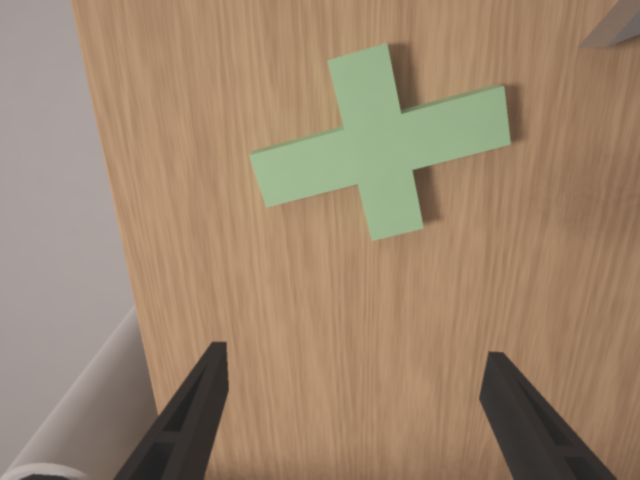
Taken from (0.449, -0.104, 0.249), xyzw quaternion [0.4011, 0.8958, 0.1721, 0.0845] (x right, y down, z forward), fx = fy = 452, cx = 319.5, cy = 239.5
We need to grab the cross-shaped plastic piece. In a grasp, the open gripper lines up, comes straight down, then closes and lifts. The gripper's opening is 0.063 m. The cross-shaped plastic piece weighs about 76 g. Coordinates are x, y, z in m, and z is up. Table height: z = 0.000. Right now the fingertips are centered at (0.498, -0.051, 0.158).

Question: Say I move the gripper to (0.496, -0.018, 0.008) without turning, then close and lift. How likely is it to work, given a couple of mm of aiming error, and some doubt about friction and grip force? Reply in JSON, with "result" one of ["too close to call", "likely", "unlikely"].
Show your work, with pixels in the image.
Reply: Open fingertips: (329, 229) and (439, 233)
Their height above the table: 0.008 m
Way in: clear.
The fingers overlap it by 0.007 m from their tips.
Width at the pads: 0.030 m
Once gripped, the pads press on it about 5° from head-on.
Weight: about 76 g
Center of mass: (377, 147), 0.046 m horizontally from the middle of where it's gripped
The pads can hold that.
Answer: {"result": "likely"}
